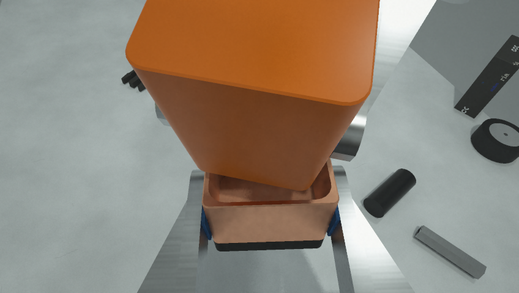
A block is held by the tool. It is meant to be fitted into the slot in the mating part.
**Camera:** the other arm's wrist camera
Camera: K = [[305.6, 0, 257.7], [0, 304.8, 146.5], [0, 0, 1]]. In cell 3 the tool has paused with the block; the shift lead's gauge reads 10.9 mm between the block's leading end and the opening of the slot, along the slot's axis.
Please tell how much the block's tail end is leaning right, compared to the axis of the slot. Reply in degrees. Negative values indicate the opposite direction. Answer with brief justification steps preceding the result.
Leading end at (259, 142)
30 mm back along its center line: (258, 85)
If it were straight, that would be at (258, 50)
The difference has a component of 1.1 px right
At about 4.98 px/mm, that's 1.1 / 4.98 = 0.2 mm
Its tail end leans asin(0.2 / 30) = 0° that way
Answer: 0
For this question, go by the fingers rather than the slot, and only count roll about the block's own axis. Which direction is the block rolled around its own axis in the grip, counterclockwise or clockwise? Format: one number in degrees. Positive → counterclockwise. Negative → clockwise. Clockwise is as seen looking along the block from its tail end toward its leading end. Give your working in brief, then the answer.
Across its leading end, its midline runs from (203, 132) to (316, 153)
Square in the fingers, that would run from (204, 131) to (316, 154)
So it's rolled about 0°
Answer: 0
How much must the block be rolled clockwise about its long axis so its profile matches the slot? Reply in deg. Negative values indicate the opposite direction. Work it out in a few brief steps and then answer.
Across its leading end, its midline runs from (203, 132) to (316, 153)
Matched to the slot, that would run from (201, 144) to (317, 140)
So it's rolled about 14° clockwise
Answer: -14
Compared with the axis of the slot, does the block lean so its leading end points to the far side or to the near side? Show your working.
Leading end at (259, 142)
30 mm back along its center line: (258, 85)
If it were straight, that would be at (258, 50)
The difference has a component of 28.4 px to the near side
At about 3.04 px/mm, that's 28.4 / 3.04 = 9.3 mm
Its tail end leans asin(9.3 / 30) = 18° that way, so its leading end points to the far side
Answer: far side
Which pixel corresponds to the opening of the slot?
(268, 163)
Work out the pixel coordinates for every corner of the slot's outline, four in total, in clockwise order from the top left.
(212, 133), (319, 130), (334, 198), (206, 202)
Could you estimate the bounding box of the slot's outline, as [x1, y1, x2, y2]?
[206, 130, 334, 202]
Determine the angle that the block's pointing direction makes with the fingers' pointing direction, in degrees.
86 deg
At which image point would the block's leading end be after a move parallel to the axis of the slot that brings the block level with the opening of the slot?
(259, 165)
